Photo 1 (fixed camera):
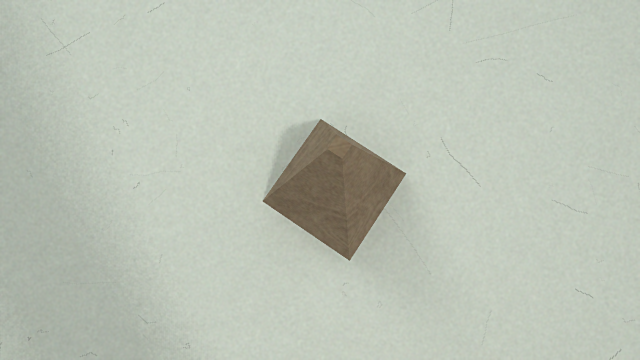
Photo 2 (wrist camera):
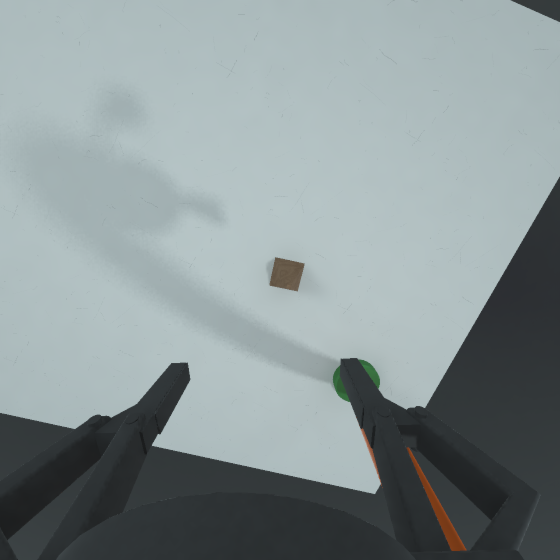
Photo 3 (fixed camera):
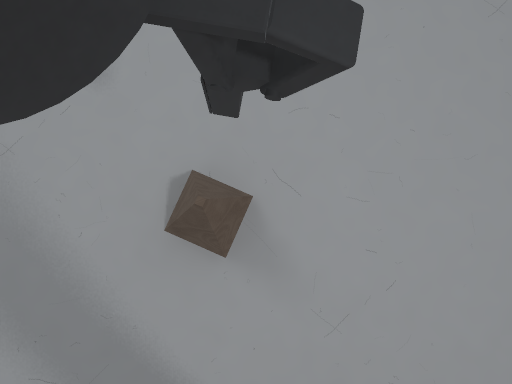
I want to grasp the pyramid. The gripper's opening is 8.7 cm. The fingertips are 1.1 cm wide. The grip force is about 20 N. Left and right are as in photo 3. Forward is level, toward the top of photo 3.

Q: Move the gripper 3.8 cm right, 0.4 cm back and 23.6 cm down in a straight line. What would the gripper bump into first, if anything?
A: Nothing
